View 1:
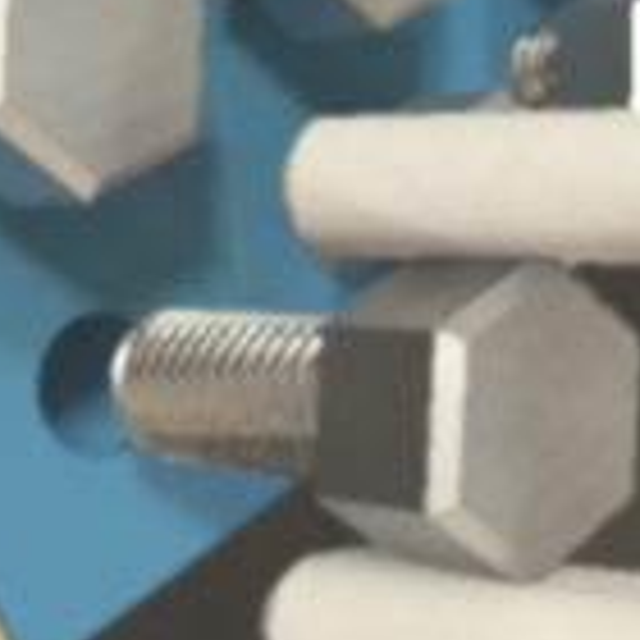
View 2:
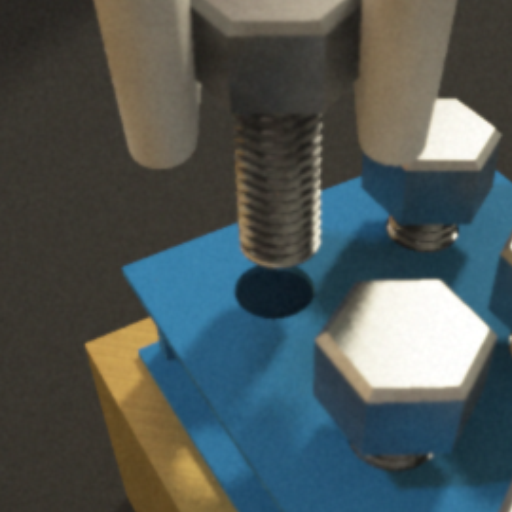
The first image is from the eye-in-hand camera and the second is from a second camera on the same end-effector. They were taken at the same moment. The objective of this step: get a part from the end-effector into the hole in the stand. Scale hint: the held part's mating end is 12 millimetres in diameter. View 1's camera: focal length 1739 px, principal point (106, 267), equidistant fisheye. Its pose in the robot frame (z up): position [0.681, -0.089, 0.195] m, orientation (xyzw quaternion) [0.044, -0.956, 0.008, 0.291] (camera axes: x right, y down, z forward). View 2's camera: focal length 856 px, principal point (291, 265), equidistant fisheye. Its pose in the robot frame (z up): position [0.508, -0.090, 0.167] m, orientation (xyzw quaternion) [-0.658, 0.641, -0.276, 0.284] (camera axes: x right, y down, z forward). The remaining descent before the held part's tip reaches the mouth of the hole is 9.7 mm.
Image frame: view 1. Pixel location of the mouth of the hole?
(99, 385)
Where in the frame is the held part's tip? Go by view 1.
(170, 382)
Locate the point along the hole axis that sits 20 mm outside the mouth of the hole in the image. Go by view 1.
(249, 402)
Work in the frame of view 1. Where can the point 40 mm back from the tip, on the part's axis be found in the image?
(553, 422)
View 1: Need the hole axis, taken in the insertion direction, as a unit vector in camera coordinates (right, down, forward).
[-0.56, -0.01, 0.83]
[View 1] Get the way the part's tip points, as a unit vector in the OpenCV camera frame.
[-0.56, -0.01, 0.83]
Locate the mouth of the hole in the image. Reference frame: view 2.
(274, 289)
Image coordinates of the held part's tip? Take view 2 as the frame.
(279, 243)
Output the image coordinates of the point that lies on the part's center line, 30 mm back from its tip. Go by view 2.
(276, 62)
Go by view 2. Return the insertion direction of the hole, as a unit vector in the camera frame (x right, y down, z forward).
[0.00, 0.73, 0.69]
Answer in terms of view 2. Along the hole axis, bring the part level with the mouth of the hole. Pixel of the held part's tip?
(280, 290)
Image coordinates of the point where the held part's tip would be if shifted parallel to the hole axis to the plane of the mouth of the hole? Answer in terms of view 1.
(101, 375)
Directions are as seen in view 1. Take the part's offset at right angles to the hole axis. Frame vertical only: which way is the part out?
Toward the top
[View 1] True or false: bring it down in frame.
True
